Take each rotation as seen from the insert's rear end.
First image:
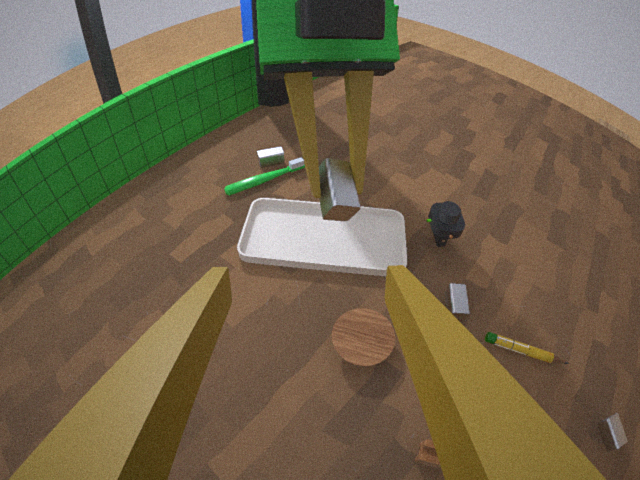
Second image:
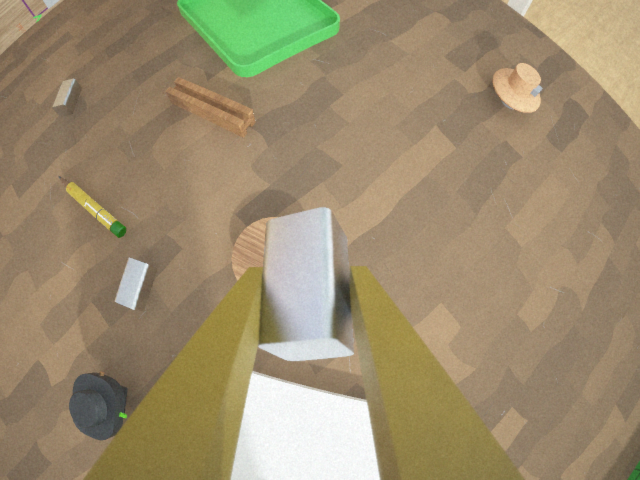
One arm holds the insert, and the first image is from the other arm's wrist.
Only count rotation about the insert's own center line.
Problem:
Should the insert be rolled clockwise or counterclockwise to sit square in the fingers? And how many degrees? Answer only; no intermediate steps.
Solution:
clockwise, 21 deg
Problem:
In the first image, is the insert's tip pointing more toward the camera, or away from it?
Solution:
toward
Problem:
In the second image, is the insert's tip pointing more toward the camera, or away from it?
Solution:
away
